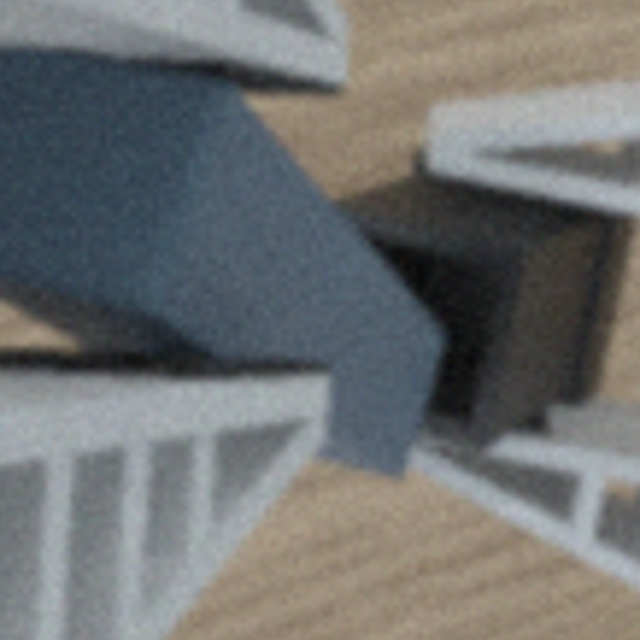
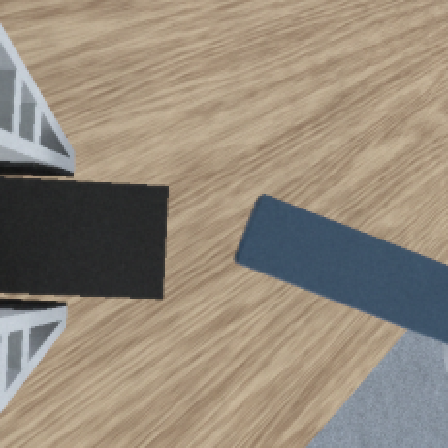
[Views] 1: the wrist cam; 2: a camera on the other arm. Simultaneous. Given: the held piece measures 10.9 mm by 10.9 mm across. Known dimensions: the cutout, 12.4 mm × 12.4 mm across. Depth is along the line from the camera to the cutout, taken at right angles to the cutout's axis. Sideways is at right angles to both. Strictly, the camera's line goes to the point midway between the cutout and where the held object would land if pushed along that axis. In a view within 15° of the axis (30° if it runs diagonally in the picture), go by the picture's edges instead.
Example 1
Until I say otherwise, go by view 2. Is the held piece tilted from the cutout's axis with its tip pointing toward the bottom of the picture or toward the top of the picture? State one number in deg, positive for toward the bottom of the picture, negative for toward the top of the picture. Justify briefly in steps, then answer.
Tip at [245, 228]
30 mm back along its center line: [426, 298]
If it were straight, that would be at [434, 237]
The difference has a component of 60.7 px toward the bottom of the picture
At about 6.42 px/mm, that's 60.7 / 6.42 = 9.5 mm
Its tail end leans asin(9.5 / 30) = 18° that way, so its tip points toward the top of the picture
=> -18
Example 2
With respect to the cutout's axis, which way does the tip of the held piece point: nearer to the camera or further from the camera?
Further
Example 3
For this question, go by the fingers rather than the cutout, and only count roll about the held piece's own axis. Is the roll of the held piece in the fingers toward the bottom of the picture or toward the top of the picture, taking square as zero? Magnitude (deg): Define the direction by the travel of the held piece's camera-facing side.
Up, 12°
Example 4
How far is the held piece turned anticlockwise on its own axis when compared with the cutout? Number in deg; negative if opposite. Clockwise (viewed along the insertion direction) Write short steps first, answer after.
Across its tip, its midline runs from [234, 257] to [256, 198]
Matched to the cutout, that would run from [234, 257] to [256, 198]
So it's rolled about 0°
=> 0
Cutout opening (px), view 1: [405, 328]
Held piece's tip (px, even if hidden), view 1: [353, 391]
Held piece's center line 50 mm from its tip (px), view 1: [213, 279]
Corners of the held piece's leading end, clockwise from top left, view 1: [307, 312], [435, 343], [398, 471], [269, 439]
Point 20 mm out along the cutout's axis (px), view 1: [325, 371]
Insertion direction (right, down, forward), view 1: [0.08, -0.08, 0.99]
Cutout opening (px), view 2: [164, 243]
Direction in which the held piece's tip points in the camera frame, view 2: [-0.93, -0.36, -0.04]
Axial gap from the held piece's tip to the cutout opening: 12.2 mm
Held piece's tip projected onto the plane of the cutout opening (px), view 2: [165, 224]
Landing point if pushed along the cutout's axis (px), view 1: [400, 364]
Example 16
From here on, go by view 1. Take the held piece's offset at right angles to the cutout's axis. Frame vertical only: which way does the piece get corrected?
Toward the top
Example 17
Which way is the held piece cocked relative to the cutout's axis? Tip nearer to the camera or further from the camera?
Further
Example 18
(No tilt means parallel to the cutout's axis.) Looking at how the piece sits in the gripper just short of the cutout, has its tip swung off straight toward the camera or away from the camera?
Its tip has swung 16° away from the camera.
